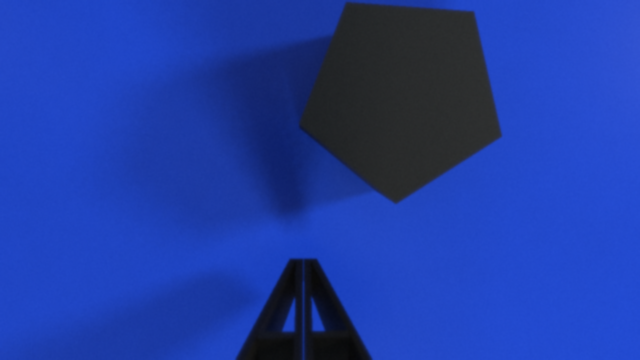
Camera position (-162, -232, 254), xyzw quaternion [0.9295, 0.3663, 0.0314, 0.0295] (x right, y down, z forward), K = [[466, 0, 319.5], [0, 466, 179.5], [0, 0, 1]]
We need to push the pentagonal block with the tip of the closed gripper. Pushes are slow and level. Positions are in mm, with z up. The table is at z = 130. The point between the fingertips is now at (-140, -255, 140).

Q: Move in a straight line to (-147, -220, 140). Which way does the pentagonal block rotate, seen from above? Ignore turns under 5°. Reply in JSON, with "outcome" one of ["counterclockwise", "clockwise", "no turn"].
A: {"outcome": "counterclockwise"}
